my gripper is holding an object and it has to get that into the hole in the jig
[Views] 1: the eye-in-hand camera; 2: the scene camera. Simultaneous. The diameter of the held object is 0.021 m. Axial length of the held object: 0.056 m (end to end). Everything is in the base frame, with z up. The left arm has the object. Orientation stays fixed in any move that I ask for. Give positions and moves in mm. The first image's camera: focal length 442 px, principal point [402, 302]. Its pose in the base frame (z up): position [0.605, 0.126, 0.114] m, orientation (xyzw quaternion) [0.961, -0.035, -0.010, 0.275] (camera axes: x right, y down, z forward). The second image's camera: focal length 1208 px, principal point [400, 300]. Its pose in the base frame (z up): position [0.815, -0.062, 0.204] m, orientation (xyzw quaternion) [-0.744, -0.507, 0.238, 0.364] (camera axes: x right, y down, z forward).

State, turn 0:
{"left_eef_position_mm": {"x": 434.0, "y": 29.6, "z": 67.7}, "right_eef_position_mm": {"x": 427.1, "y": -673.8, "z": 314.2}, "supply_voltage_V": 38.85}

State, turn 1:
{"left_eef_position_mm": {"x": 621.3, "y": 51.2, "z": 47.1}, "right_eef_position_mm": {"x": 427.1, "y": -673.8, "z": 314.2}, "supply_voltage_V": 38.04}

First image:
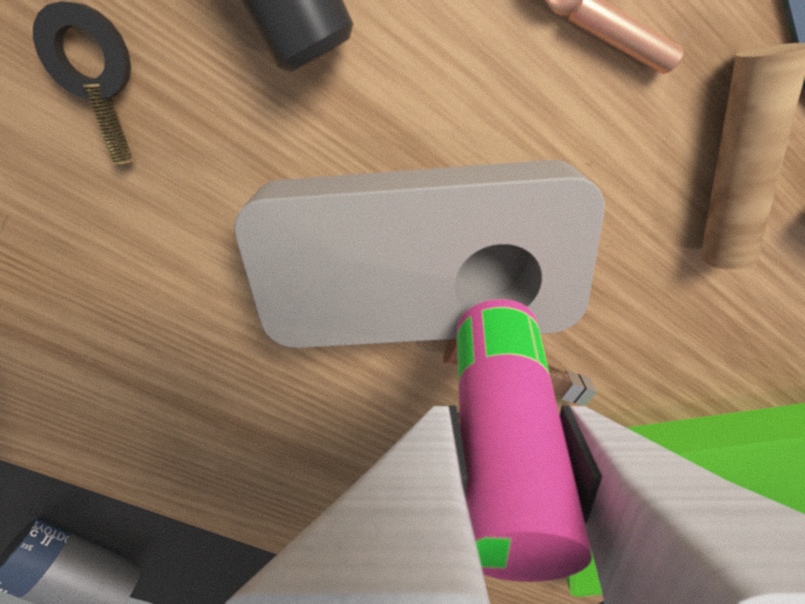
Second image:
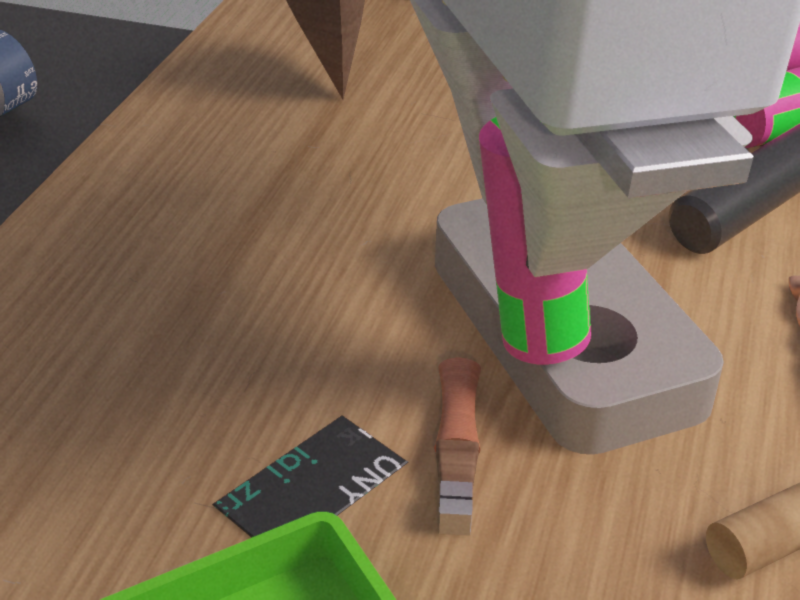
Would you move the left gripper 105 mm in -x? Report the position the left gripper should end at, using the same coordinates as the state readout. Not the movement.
{"x": 516.3, "y": 51.2, "z": 47.1}
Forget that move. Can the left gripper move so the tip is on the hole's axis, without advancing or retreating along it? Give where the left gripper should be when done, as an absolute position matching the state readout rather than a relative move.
{"x": 621.6, "y": 63.8, "z": 47.1}
